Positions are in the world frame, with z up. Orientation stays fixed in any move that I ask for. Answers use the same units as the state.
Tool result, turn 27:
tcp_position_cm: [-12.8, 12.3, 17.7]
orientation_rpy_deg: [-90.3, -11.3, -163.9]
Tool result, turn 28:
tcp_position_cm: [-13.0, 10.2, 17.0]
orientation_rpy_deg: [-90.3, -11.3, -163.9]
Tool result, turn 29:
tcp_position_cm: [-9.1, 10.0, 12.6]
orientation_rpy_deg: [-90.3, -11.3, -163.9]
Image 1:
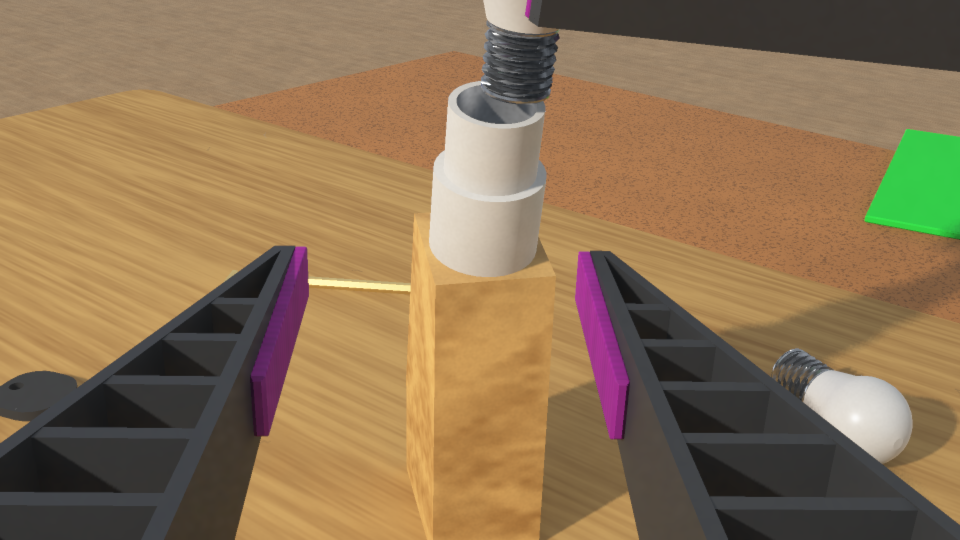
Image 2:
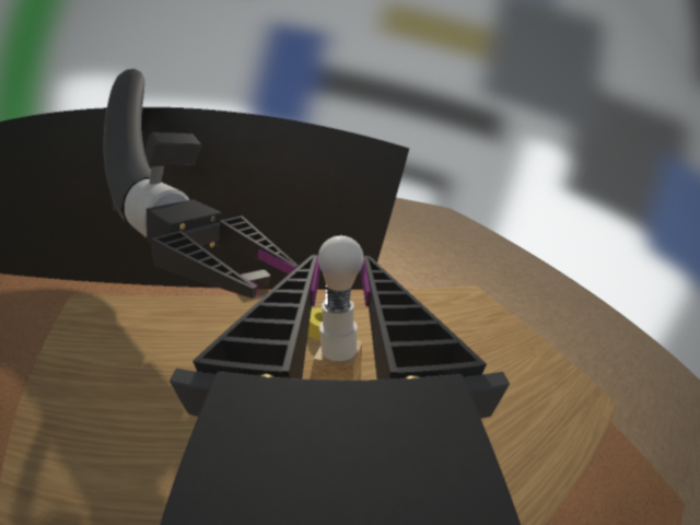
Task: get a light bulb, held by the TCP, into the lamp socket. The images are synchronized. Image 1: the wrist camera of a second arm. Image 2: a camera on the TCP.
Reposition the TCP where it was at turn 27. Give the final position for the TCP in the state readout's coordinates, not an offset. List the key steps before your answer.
Now at [-9.1, 10.0, 12.6]
Move by [-3.7, 2.3, 5.1]
x: -9.1 - 3.7 = -12.8
y: 10.0 + 2.3 = 12.3
z: 12.6 + 5.1 = 17.7
=> [-12.8, 12.3, 17.7]
